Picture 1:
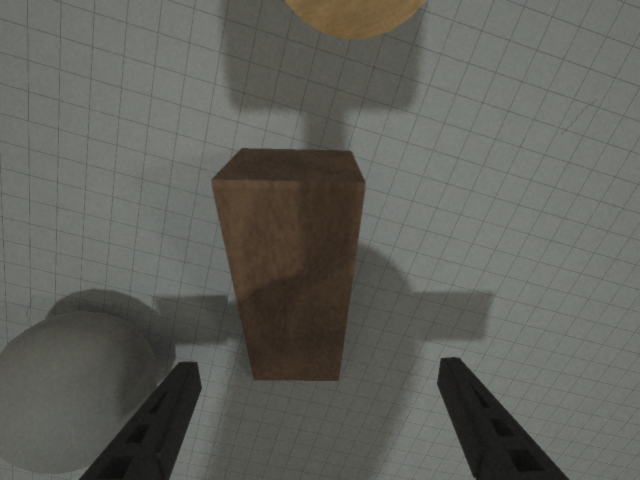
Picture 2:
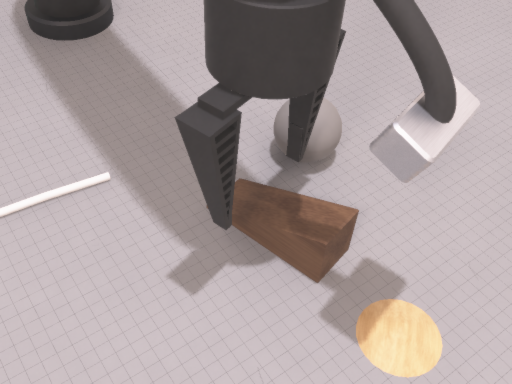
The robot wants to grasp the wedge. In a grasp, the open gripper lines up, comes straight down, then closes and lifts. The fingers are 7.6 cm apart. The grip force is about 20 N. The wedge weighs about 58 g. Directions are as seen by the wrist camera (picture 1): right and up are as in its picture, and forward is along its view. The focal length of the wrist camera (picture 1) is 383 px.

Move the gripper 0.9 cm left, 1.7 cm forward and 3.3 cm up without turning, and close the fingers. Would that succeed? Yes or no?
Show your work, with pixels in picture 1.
Open fingertips: [188, 267] and [398, 264]
Their height above the table: 1.5 cm
Way in: clear.
The fingers overlap it by 1.6 cm from their tips.
Width at the pads: 3.8 cm
Once gripped, the pads press on it head-on.
Weight: about 58 g
Center of mass: [294, 260], 0.2 cm horizontally from the middle of where it's gripped
The pads can hold that.
Answer: Yes
